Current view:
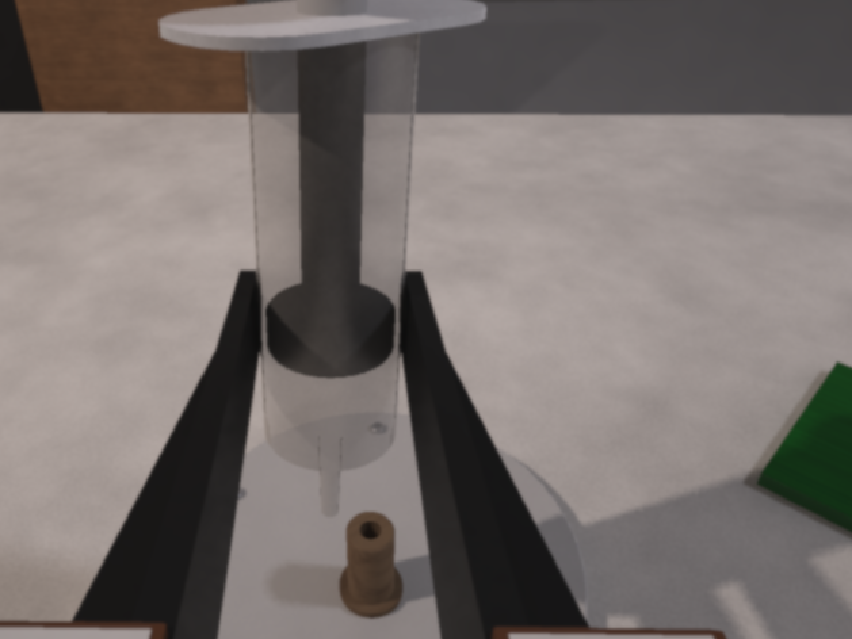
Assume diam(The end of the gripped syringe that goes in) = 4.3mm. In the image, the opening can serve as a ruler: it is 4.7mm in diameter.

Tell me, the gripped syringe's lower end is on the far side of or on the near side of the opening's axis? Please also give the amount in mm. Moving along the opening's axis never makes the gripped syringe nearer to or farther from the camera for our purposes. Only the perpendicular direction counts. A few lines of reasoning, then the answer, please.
Leading end at (329, 510), opening at (370, 530)
Gap along the axis ≈ 16.6 mm
Pushed straight in, it lands at (332, 564)
Its miss has a component of 34.2 px to the near side
Scale that way ≈ 4.06 px/mm
Offset = 34.2 / 4.06 = 8.4 mm
Answer: Near side, 8.4 mm

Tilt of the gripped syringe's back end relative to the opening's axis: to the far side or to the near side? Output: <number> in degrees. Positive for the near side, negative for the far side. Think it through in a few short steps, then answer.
Leading end at (329, 510)
50 mm back along its center line: (330, 281)
If it were straight, that would be at (318, 295)
The difference has a component of 14.1 px to the far side
At about 3.46 px/mm, that's 14.1 / 3.46 = 4.1 mm
Its back end leans asin(4.1 / 50) = 5° that way, so its leading end points to the near side
Answer: -5

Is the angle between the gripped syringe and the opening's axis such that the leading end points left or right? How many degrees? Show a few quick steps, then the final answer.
Leading end at (329, 510)
50 mm back along its center line: (330, 281)
If it were straight, that would be at (318, 295)
The difference has a component of 12.3 px right
At about 6.32 px/mm, that's 12.3 / 6.32 = 1.9 mm
Its back end leans asin(1.9 / 50) = 2° that way, so its leading end points left
Answer: Left, 2°
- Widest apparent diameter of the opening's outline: 22 px
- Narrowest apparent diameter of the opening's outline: 18 px
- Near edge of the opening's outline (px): (370, 539)
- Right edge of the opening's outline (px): (381, 529)
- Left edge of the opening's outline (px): (359, 530)
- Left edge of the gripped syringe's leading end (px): (320, 510)
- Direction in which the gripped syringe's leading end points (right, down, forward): [0.00, 0.89, 0.46]
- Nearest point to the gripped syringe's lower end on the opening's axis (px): (369, 476)
